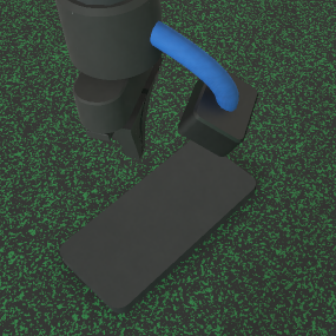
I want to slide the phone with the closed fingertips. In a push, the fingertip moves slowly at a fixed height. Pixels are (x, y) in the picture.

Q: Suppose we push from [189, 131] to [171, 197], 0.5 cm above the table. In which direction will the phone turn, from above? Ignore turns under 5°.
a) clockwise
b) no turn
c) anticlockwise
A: a
